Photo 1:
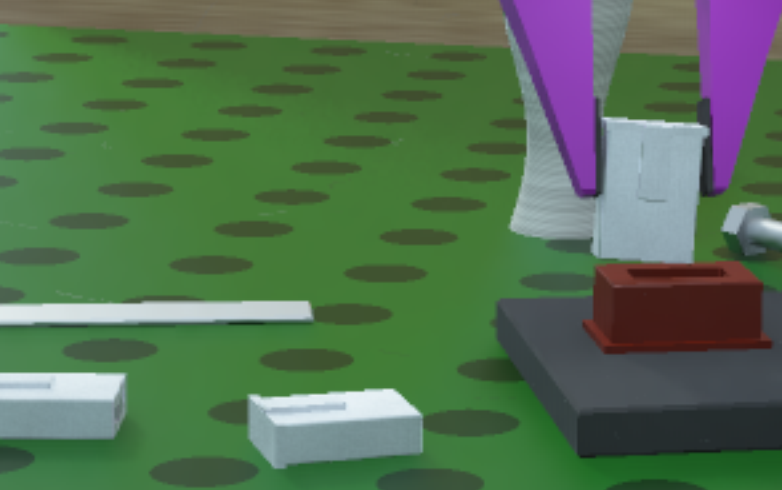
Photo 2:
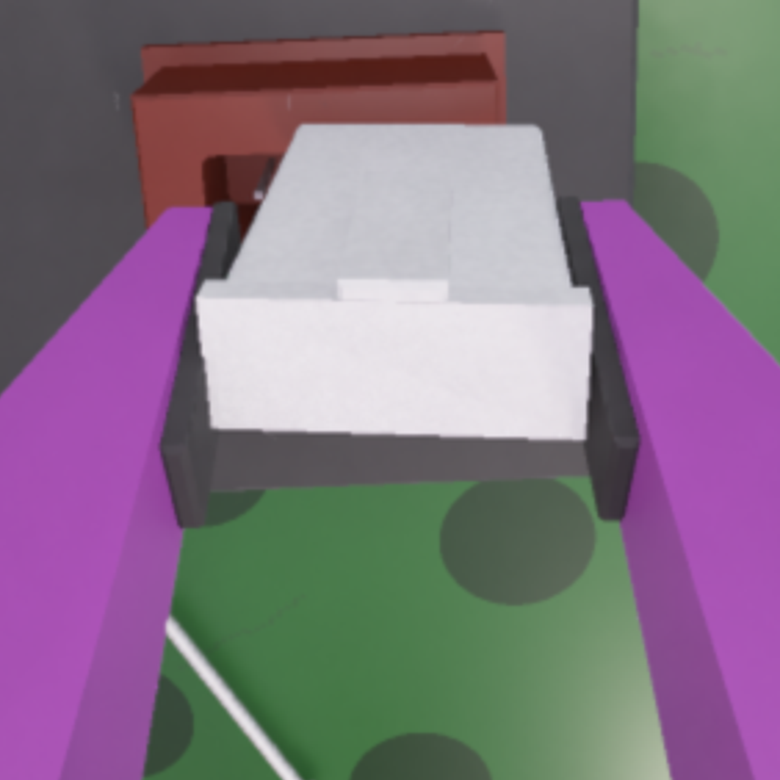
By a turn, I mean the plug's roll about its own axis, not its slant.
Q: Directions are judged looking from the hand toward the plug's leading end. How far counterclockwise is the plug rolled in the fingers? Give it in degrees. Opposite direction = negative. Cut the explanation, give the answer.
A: 0
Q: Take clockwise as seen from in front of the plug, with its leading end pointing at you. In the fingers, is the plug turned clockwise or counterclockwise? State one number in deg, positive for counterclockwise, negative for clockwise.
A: 0
